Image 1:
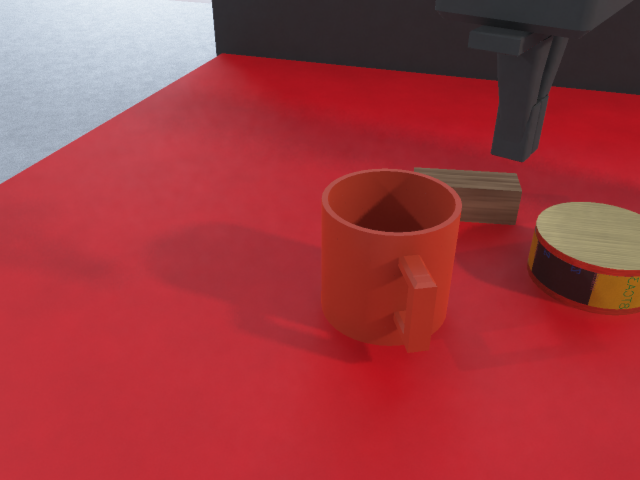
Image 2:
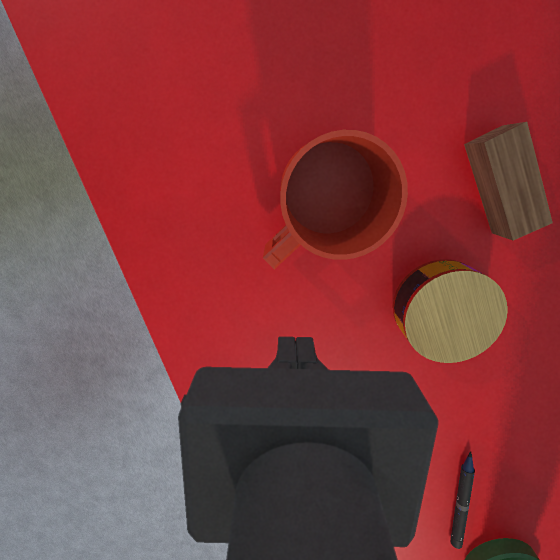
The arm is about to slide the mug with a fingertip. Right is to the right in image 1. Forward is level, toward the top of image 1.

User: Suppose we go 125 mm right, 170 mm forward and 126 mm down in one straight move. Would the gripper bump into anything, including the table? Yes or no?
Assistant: Yes
